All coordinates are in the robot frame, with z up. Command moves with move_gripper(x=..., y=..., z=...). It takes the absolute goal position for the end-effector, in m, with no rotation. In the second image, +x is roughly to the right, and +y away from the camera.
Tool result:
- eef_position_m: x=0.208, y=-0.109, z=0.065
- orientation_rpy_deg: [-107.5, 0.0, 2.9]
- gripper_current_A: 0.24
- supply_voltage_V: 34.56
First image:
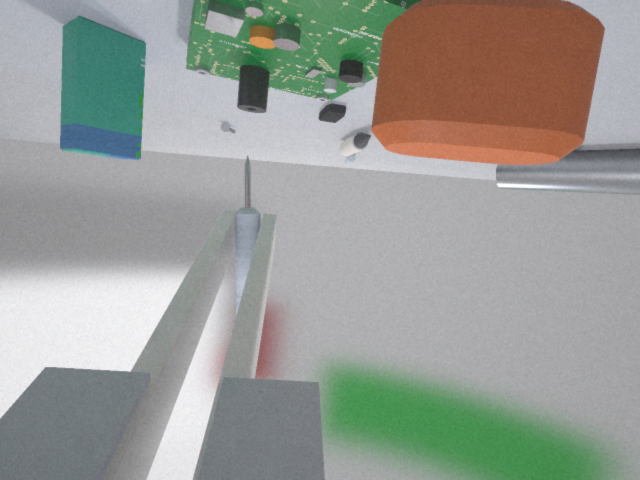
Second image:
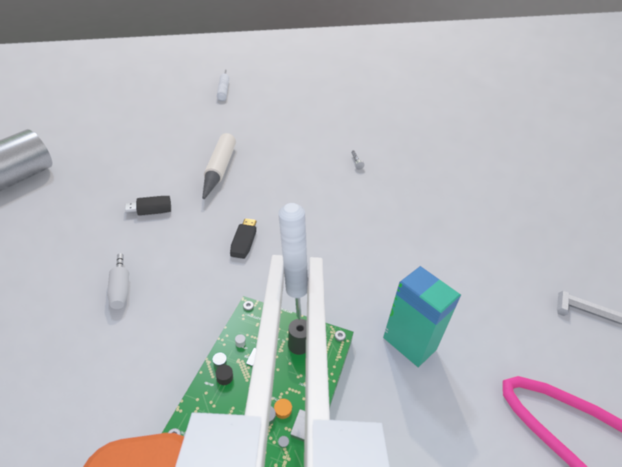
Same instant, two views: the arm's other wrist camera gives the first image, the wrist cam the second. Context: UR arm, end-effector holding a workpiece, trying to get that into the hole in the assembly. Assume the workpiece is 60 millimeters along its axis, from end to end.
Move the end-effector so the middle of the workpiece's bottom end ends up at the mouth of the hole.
move_gripper(x=0.208, y=-0.101, z=0.048)
